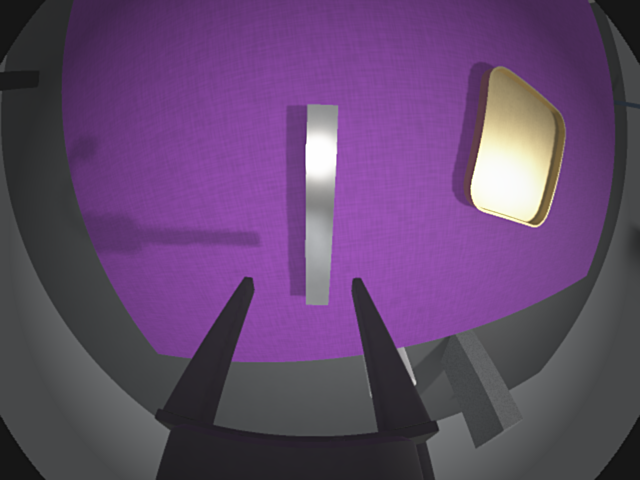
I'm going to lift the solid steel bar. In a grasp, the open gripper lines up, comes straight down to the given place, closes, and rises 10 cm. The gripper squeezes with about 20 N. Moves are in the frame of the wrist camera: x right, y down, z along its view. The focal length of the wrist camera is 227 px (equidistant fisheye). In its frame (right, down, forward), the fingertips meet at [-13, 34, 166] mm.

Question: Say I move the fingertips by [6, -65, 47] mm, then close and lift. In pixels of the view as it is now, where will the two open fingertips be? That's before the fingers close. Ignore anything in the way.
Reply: [273, 207] and [351, 207]

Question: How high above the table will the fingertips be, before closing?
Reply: 3 mm

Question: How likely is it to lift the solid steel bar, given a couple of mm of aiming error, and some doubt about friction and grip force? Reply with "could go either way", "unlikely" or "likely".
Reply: likely
